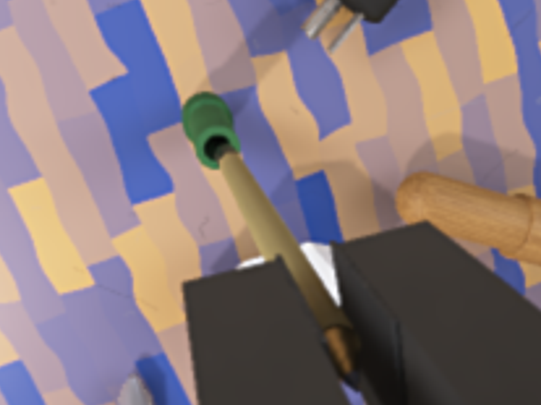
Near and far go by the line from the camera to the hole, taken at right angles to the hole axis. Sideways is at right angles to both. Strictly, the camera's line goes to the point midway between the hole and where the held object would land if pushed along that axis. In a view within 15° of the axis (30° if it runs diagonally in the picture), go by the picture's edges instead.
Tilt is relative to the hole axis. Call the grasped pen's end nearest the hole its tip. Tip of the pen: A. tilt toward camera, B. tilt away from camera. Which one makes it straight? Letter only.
A
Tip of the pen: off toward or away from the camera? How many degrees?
Away, 5°
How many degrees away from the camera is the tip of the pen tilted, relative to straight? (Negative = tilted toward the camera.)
5°
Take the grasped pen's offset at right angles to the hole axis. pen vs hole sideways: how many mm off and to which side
1.6 mm, right
